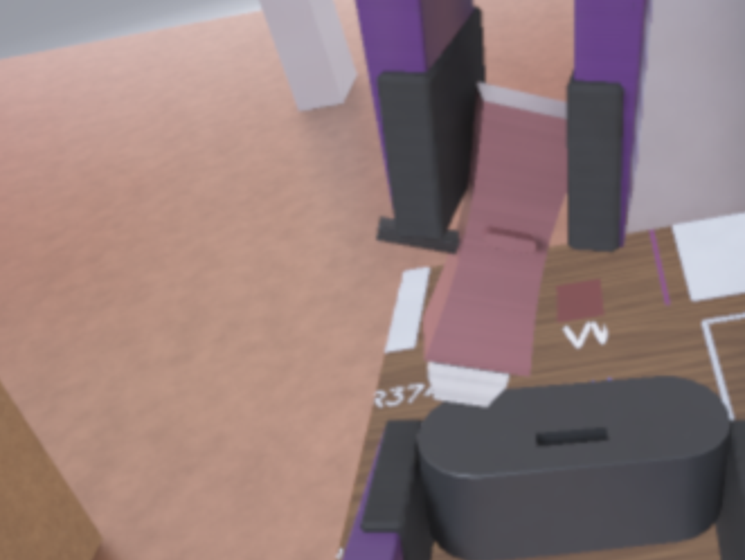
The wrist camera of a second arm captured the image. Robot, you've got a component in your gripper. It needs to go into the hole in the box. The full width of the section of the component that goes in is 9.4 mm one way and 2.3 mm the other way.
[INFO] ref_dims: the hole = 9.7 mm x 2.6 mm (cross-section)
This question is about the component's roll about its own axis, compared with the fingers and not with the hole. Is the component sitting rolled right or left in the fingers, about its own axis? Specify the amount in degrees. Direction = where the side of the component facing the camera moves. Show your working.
Across its leading end, its midline runs from (435, 395) to (486, 403)
Square in the fingers, that would run from (436, 391) to (485, 406)
So it's rolled about 18° right
So: right, 18°

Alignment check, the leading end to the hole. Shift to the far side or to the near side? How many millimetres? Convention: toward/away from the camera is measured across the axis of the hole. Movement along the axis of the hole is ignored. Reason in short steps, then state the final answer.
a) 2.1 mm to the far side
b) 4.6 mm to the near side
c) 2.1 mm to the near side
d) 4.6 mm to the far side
Leading end at (461, 399), hole at (572, 436)
Gap along the axis ≈ 11.6 mm
Pushed straight in, it lands at (467, 469)
Its miss has a component of 25.1 px to the near side
Scale that way ≈ 5.51 px/mm
Offset = 25.1 / 5.51 = 4.6 mm
So: d

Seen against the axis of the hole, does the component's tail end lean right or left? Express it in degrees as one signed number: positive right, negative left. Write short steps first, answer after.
Leading end at (461, 399)
30 mm back along its center line: (518, 166)
If it were straight, that would be at (441, 180)
The difference has a component of 75.4 px right
At about 9.18 px/mm, that's 75.4 / 9.18 = 8.2 mm
Its tail end leans asin(8.2 / 30) = 16° that way, so its leading end points left
So: +16

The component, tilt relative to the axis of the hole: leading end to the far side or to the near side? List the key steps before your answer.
If it were straight, the component would be seen about 49° from end-on
It's seen about 62° from end-on
Its tail end leans 62 - 49 = 13° to the far side, so its leading end points to the near side
So: near side
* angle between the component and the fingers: 21°
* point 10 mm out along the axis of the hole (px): (571, 378)
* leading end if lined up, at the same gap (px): (571, 368)
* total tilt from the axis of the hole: 20°
